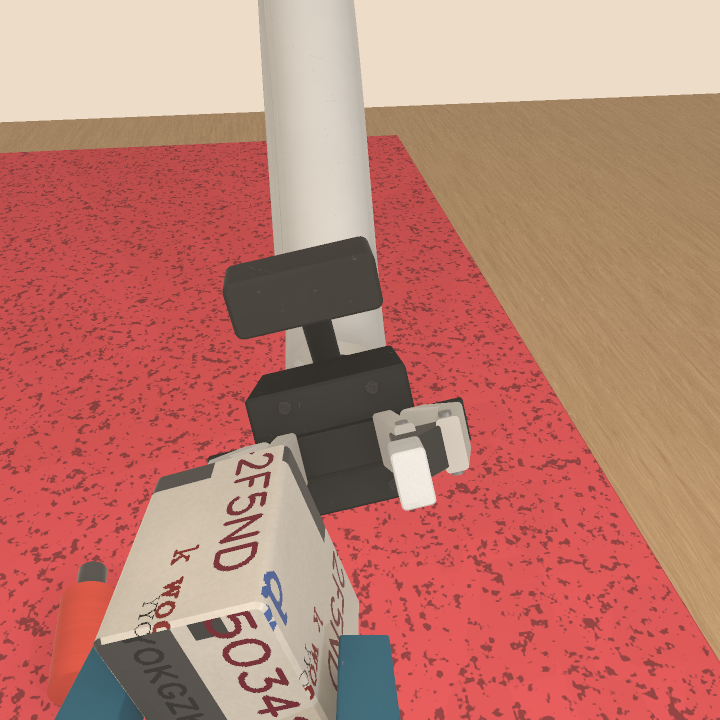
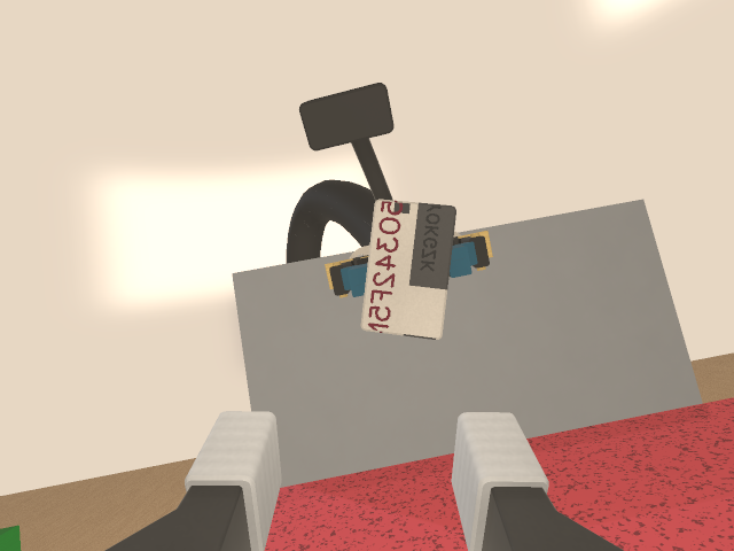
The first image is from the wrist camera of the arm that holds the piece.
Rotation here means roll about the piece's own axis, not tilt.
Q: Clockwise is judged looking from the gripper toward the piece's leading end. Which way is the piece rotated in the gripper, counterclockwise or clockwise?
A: counterclockwise

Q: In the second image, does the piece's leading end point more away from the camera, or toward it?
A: toward

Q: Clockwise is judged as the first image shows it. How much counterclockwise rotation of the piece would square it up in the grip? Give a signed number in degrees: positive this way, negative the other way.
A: -18
